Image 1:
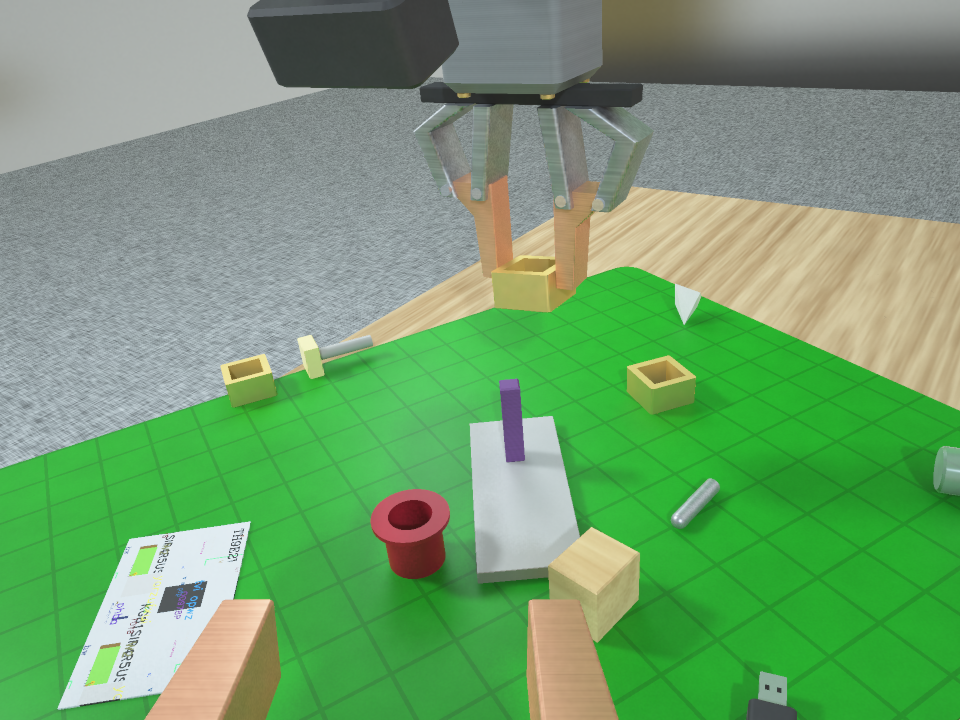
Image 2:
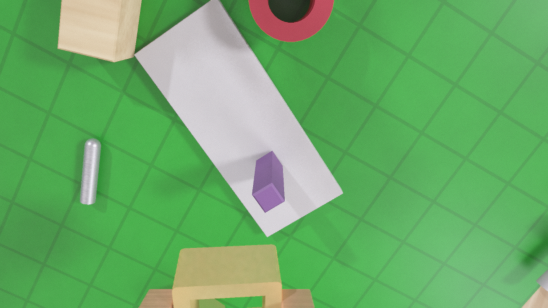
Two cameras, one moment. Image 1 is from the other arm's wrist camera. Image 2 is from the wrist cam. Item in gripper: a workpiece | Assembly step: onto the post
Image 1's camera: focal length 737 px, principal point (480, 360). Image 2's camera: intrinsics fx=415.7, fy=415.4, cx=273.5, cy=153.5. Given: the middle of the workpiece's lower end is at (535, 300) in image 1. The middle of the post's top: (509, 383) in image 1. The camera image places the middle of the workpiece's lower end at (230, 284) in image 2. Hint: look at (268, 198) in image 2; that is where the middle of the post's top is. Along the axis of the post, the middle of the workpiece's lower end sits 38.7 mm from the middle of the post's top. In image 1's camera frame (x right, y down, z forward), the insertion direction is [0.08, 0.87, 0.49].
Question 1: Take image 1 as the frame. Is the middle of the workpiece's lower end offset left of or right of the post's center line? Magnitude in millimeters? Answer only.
right, 14 mm

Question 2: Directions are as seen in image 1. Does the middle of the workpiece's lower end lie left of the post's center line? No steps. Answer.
no

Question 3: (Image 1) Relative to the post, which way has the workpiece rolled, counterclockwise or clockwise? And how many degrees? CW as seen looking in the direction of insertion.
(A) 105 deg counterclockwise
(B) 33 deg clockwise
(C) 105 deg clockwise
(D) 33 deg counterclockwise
B

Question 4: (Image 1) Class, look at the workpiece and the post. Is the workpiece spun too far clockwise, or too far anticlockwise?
clockwise

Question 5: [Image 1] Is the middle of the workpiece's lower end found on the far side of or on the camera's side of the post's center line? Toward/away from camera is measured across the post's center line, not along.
far side

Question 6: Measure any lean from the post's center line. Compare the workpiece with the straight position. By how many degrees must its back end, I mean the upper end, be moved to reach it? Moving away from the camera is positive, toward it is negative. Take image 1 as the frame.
-7°

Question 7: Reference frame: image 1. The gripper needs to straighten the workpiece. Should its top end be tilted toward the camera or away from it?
toward
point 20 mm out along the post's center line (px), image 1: (506, 344)
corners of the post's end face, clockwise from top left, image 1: (500, 380), (516, 378), (518, 387), (501, 388)
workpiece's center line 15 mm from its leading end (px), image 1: (533, 266)
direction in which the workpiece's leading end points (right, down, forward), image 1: [0.11, 0.92, 0.38]
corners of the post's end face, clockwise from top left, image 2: (254, 196), (271, 186), (282, 201), (265, 211)
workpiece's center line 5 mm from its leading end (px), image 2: (229, 296)
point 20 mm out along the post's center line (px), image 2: (267, 224)
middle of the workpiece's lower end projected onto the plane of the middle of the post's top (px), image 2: (240, 222)
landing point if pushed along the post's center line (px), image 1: (539, 378)

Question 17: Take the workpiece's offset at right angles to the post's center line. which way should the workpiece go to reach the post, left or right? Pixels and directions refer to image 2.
right

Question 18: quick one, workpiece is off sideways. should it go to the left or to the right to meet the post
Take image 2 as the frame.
to the right
